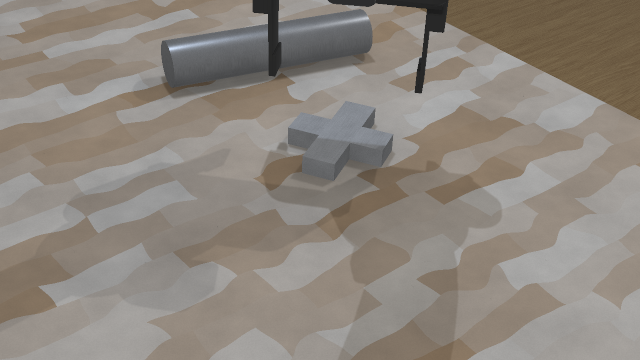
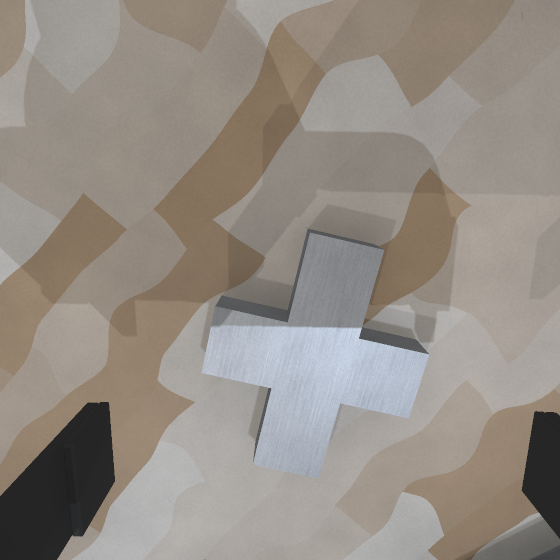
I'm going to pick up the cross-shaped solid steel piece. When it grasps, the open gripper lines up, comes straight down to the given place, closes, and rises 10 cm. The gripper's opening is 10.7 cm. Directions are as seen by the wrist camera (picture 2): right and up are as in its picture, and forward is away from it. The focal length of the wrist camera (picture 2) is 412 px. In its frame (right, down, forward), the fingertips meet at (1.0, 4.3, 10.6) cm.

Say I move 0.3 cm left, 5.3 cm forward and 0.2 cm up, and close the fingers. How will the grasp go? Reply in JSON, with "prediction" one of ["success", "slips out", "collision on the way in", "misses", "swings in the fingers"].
{"prediction": "success"}

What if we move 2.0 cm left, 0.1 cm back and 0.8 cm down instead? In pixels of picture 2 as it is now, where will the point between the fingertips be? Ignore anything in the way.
(240, 480)

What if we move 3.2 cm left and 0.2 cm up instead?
(195, 437)
